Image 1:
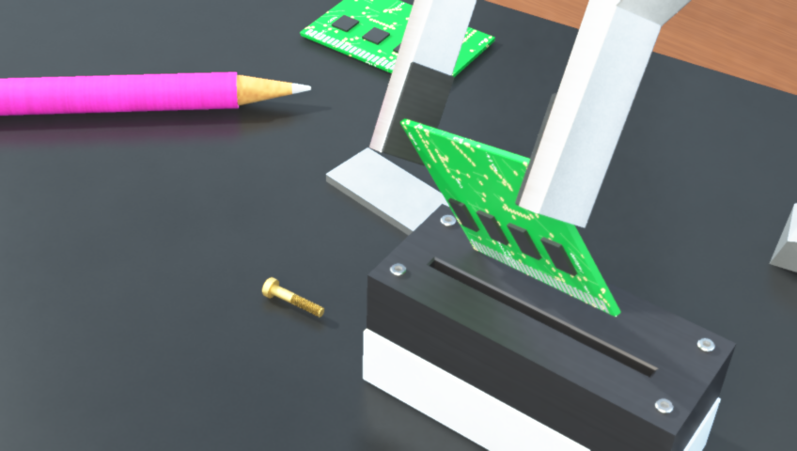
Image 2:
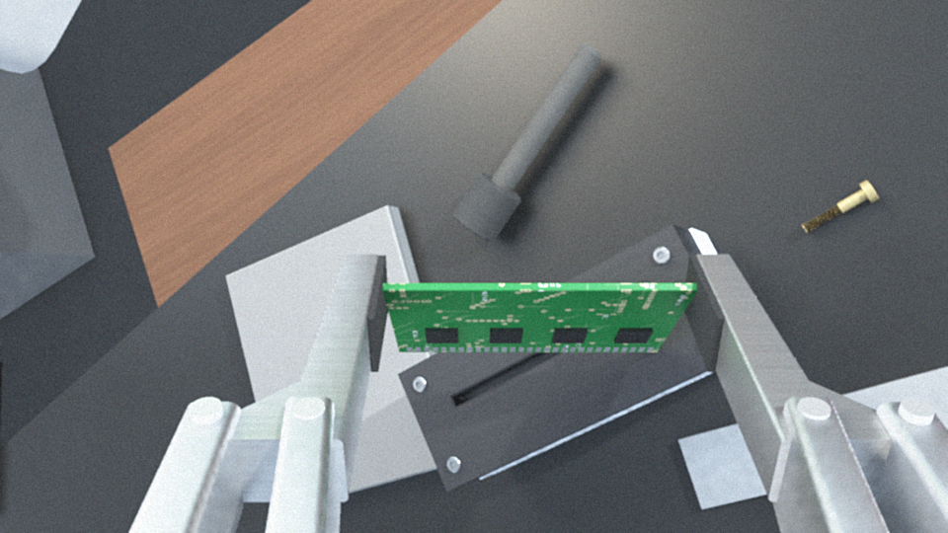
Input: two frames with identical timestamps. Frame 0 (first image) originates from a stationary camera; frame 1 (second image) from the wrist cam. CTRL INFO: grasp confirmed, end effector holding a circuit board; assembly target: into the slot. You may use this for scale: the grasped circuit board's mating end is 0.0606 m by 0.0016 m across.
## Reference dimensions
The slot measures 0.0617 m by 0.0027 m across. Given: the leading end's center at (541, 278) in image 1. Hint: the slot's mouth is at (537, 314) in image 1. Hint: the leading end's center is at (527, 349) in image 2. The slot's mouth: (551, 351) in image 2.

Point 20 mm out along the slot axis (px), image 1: (547, 255)
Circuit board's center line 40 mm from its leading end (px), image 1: (464, 141)
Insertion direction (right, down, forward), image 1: [-0.03, 0.74, 0.68]
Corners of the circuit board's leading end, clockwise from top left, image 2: (403, 345), (652, 345), (652, 352), (403, 352)
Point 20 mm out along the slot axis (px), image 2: (519, 355)
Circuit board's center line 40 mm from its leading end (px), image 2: (540, 287)
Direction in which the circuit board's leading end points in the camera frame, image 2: [0.00, 0.39, 0.92]
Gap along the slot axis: 13.5 mm
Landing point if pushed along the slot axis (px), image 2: (548, 346)
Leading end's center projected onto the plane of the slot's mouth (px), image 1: (534, 317)
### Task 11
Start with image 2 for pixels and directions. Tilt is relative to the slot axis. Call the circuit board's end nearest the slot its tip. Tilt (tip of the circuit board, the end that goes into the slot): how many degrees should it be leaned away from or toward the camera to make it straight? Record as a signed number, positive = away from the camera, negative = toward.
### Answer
-28.5°
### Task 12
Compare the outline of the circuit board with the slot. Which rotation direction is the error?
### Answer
Clockwise
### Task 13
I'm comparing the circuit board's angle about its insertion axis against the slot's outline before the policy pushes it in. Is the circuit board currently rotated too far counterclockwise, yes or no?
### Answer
No.
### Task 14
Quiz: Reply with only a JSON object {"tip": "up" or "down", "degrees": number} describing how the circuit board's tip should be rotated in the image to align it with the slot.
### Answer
{"tip": "up", "degrees": 16.4}
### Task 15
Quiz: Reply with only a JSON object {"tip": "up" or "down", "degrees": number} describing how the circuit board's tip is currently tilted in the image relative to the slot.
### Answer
{"tip": "down", "degrees": 16.4}
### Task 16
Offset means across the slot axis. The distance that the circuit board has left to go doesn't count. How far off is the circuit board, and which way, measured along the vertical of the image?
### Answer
1.3 mm toward the top
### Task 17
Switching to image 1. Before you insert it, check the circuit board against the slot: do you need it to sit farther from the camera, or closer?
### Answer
Farther
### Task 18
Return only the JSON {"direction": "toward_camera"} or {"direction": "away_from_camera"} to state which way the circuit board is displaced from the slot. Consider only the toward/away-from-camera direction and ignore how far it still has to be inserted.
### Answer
{"direction": "toward_camera"}
